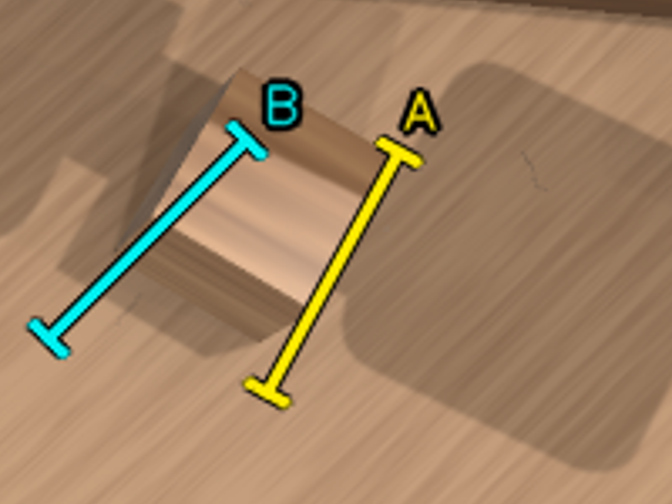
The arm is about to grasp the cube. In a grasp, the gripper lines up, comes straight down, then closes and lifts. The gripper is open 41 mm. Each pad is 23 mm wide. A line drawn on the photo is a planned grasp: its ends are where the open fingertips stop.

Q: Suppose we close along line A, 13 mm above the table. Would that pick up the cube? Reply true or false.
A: true
